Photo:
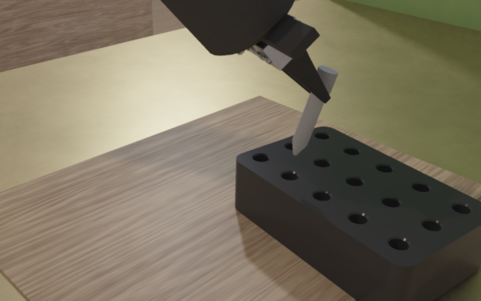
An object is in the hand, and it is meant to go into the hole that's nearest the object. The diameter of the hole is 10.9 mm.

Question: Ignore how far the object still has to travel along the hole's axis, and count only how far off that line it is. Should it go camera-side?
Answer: No.
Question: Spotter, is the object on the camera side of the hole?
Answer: Yes
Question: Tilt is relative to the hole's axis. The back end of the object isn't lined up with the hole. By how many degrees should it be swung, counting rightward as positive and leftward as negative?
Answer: -15.5°
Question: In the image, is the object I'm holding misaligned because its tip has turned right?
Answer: No
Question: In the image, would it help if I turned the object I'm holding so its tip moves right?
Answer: Yes
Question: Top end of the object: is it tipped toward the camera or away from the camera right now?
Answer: away
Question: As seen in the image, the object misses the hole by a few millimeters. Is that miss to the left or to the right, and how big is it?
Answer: To the right, 2.2 mm
